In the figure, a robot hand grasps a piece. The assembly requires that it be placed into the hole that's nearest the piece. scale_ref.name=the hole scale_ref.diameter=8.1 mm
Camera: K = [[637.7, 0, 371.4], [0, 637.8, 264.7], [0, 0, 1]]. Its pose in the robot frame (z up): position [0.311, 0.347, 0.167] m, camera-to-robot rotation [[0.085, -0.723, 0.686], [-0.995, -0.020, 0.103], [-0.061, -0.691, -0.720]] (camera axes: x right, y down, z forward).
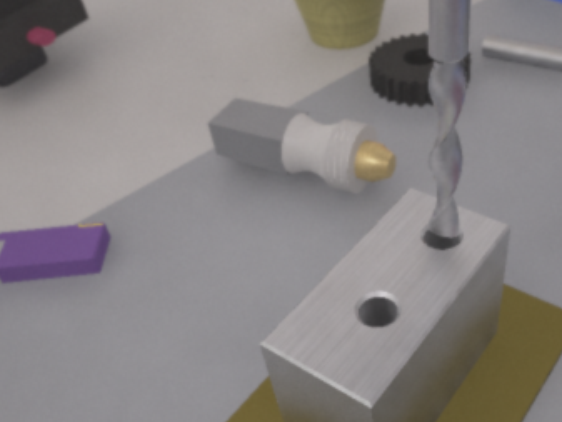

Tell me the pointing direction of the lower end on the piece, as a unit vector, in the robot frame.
[0.00, 0.00, -1.00]
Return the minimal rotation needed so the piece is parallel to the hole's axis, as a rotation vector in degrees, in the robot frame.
[0, 0, 0]
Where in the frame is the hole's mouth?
[441, 234]
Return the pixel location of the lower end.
[443, 231]
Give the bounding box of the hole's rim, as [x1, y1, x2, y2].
[423, 222, 459, 247]
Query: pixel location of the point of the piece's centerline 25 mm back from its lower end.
[445, 137]
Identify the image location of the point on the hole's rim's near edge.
[441, 247]
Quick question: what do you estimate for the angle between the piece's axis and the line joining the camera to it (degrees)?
47
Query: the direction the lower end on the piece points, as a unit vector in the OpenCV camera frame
[0.06, 0.69, 0.72]
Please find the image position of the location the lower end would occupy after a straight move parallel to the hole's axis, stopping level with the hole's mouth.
[443, 236]
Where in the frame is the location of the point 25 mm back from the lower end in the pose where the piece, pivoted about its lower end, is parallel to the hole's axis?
[445, 137]
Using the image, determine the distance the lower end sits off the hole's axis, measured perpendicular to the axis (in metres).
0.0006
